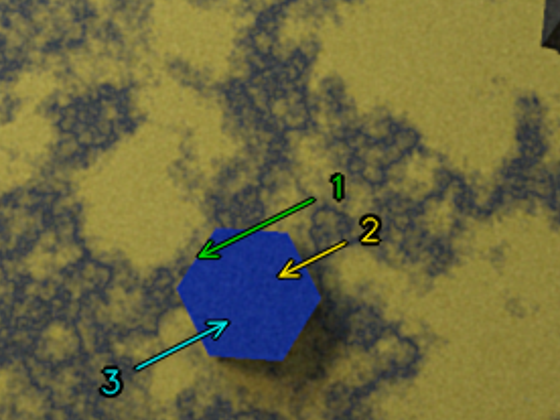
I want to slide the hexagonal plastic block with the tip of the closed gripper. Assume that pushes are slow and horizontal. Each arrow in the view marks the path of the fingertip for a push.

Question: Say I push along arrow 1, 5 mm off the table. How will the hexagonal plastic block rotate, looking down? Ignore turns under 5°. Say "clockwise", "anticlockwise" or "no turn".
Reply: anticlockwise

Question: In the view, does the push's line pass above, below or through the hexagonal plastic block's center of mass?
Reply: Above it

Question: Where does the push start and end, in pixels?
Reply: From (312, 199) to (200, 256)
